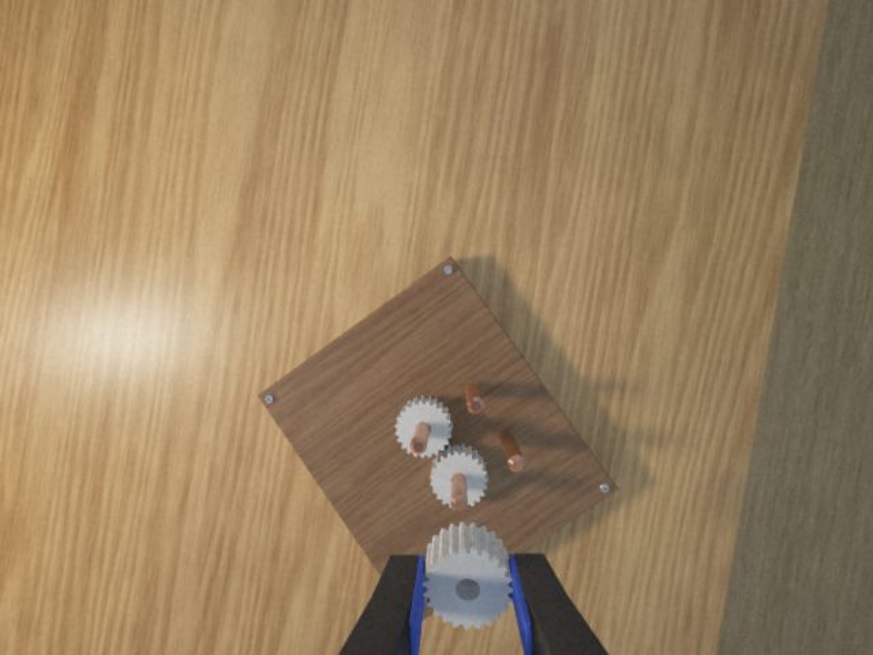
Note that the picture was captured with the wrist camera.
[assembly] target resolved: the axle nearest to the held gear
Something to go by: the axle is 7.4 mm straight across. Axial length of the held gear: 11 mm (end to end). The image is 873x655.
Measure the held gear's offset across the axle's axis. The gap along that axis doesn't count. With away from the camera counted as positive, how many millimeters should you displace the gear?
-2.8 mm

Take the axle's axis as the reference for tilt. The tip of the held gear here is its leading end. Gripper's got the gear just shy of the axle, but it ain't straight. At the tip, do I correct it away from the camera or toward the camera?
Away

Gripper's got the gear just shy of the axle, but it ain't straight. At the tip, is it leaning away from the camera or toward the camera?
Toward

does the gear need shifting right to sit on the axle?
no
